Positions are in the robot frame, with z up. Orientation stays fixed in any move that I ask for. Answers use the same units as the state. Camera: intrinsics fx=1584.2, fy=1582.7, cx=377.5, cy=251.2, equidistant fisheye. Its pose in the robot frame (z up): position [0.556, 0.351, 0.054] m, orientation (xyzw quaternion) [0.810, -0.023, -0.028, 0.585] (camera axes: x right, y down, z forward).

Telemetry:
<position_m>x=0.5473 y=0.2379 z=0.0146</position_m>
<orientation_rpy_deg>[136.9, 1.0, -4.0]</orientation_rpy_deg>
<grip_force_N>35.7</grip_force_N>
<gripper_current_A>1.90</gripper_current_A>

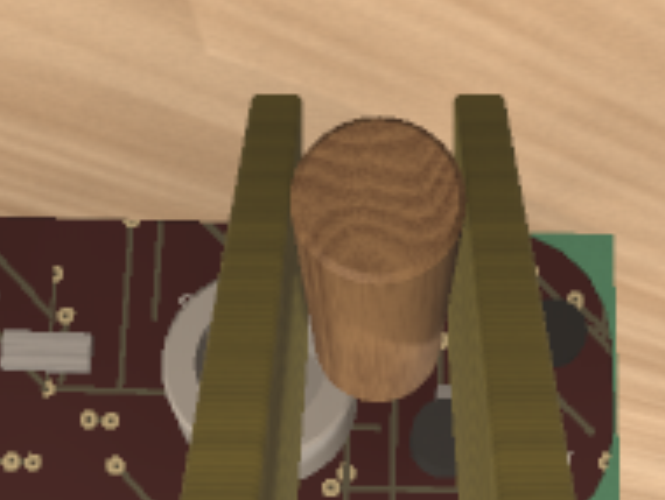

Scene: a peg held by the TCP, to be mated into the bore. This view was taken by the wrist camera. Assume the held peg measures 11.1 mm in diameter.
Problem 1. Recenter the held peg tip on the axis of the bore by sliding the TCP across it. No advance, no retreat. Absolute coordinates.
x=0.5370 y=0.2389 z=0.0162
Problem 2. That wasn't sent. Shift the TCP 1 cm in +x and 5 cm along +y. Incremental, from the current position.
x=0.0100 y=0.0500 z=0.0000
